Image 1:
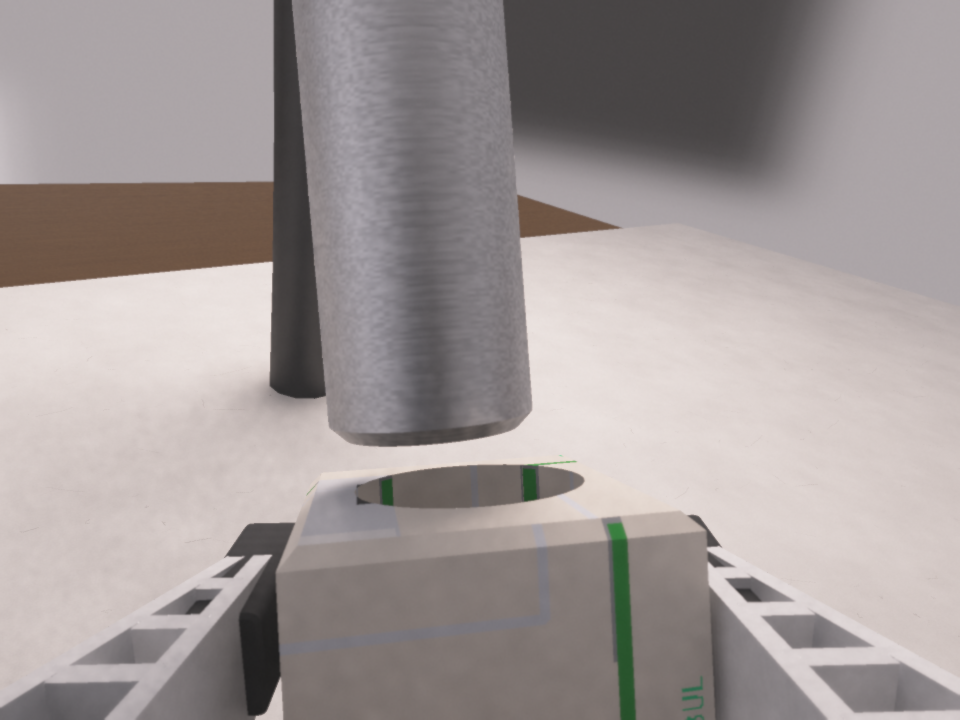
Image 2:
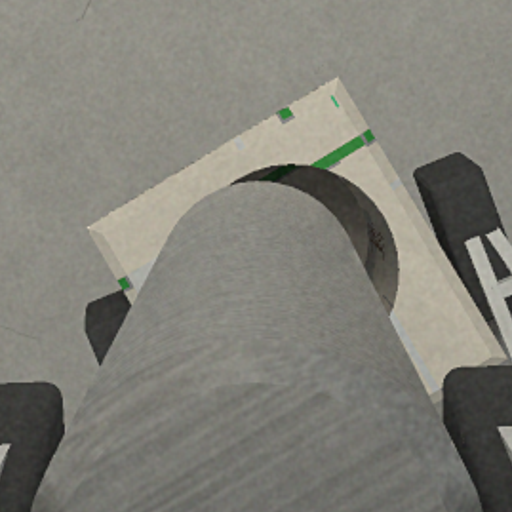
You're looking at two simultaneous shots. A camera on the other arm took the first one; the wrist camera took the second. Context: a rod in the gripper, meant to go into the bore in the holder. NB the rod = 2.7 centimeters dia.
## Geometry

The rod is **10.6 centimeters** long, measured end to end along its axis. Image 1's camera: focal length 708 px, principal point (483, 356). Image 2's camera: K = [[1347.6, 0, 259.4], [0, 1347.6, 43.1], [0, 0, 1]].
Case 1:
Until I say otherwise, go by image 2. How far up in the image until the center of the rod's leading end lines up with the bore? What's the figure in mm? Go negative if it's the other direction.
0
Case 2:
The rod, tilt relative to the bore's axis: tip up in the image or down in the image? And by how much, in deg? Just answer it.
up, 2.7 deg
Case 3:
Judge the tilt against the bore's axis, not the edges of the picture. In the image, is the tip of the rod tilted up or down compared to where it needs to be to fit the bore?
up
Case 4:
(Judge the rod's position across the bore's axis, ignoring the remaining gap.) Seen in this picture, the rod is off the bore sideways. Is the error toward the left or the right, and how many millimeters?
Toward the left, 5 mm
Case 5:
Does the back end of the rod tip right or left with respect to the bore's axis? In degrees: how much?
left, 0.6 deg
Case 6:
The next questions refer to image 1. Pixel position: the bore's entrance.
(470, 482)
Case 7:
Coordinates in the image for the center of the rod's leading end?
(432, 430)
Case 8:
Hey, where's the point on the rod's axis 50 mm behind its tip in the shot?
(402, 50)
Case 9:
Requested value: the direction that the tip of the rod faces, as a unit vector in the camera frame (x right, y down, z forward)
[0.08, 1.00, 0.04]
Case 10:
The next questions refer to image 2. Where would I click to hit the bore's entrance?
(292, 271)
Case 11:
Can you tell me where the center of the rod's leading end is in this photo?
(258, 280)
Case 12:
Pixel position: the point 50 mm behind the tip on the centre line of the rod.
(257, 363)
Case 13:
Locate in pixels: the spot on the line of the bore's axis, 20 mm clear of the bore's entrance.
(297, 288)
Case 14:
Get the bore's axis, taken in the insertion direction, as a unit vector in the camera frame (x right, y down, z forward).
[-0.01, 0.06, 1.00]
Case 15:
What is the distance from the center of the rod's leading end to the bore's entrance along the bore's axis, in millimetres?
7 mm
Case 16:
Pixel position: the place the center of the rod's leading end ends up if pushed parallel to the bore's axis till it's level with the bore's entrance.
(257, 274)
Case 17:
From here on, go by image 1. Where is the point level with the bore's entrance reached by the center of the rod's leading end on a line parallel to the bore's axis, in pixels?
(435, 482)
